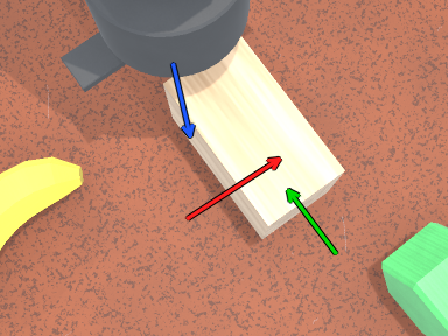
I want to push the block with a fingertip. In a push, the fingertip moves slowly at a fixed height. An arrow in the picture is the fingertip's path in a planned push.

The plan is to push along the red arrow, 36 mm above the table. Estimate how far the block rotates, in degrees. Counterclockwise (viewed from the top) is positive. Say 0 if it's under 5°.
40
